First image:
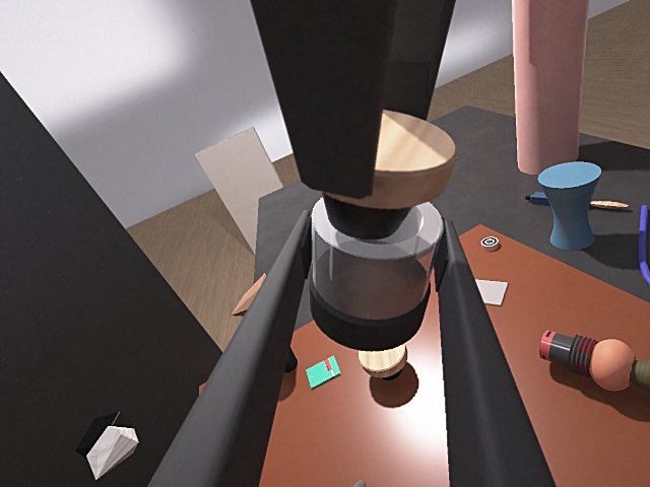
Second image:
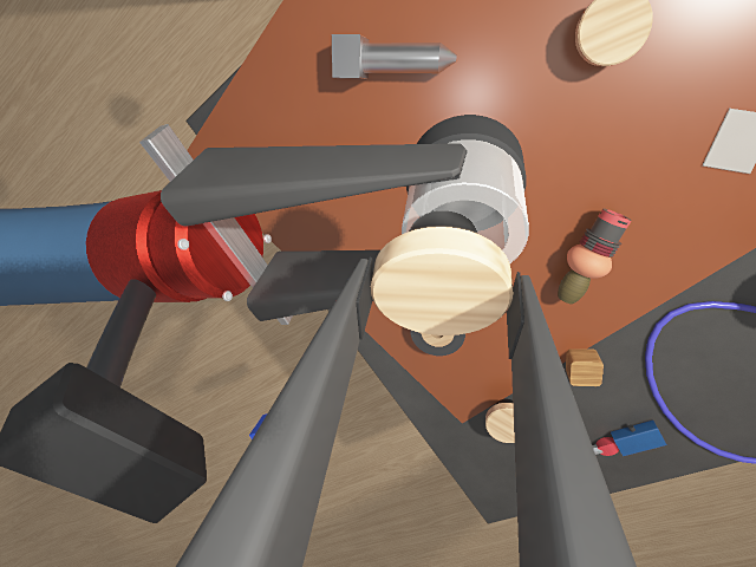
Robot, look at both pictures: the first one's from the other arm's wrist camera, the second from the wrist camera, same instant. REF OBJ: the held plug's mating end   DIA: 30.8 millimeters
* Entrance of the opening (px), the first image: (376, 215)
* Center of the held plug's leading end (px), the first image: (363, 217)
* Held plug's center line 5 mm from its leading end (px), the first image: (365, 204)
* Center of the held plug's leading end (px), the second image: (442, 236)
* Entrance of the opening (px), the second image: (463, 236)
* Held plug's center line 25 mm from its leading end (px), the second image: (439, 292)
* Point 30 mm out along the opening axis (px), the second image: (461, 300)
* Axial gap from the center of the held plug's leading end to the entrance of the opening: 3 mm
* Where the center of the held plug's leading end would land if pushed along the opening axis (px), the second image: (443, 230)
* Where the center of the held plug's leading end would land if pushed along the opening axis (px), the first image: (363, 224)
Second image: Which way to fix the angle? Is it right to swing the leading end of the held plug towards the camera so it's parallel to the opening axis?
No
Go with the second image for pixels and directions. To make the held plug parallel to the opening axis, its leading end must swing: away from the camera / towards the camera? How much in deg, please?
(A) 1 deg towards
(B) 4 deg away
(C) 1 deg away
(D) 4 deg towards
B
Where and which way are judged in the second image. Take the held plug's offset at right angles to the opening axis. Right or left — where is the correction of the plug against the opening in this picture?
Right
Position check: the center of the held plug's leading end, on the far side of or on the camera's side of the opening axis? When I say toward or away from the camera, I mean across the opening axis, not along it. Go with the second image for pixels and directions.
Camera's side
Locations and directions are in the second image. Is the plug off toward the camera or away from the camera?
toward the camera
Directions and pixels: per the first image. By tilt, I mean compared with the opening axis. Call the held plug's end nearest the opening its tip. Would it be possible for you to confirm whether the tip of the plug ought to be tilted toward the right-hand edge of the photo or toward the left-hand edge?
It ought to be tilted toward the right-hand edge.
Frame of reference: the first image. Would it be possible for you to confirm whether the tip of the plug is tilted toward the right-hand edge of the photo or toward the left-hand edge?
It is tilted toward the left-hand edge.
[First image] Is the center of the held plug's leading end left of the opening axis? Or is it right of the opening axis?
Left
